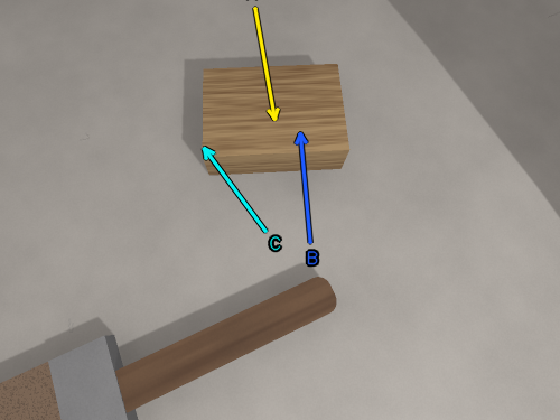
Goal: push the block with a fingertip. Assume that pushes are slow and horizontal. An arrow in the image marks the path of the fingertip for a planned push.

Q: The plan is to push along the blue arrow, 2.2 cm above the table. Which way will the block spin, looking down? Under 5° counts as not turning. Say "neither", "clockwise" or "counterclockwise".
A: counterclockwise
